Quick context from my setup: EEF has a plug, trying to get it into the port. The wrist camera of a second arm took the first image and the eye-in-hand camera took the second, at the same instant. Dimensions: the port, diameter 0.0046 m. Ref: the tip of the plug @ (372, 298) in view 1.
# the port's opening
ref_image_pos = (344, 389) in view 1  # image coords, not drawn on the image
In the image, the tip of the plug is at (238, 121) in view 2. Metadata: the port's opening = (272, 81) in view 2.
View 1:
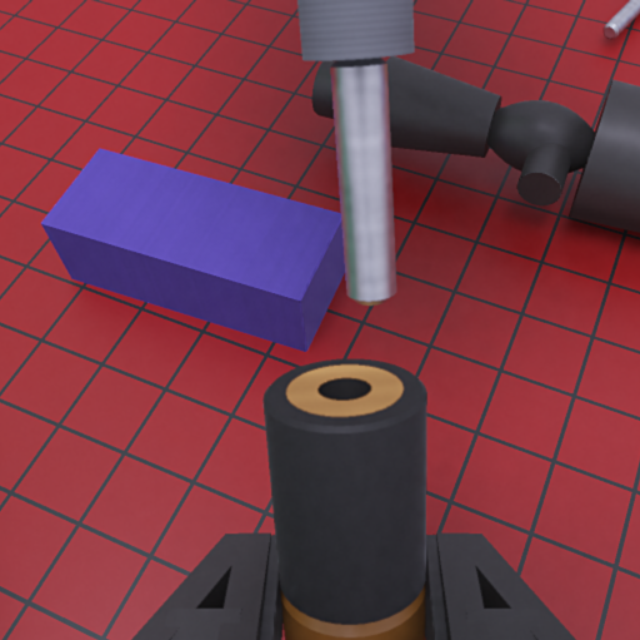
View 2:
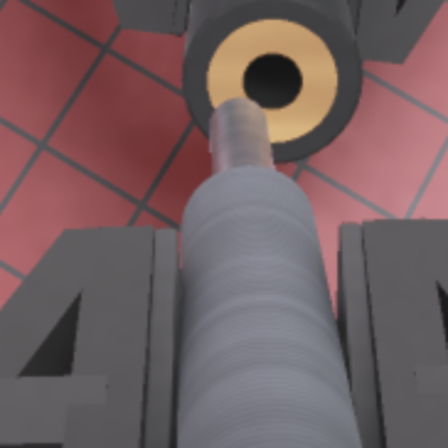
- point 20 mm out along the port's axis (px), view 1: (334, 140)
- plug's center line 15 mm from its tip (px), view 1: (360, 101)
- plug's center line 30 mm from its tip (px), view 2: (257, 329)
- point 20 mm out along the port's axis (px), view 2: (278, 193)
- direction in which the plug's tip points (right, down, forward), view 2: [-0.06, -0.19, 0.98]
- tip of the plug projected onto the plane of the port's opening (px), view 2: (238, 83)
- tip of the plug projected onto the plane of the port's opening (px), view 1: (374, 385)
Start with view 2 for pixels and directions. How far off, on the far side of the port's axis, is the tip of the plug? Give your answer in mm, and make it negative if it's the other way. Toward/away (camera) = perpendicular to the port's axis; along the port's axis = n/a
0.1
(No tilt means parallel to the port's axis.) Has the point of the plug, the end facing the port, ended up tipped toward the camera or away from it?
Away from it
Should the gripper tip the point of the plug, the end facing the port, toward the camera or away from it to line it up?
Toward the camera
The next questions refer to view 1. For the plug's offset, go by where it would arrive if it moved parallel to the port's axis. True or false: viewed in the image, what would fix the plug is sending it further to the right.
False
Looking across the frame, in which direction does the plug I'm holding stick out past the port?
To the right.
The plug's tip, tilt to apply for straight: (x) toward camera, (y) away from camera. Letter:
x
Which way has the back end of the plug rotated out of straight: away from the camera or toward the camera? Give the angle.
Toward the camera, 2°
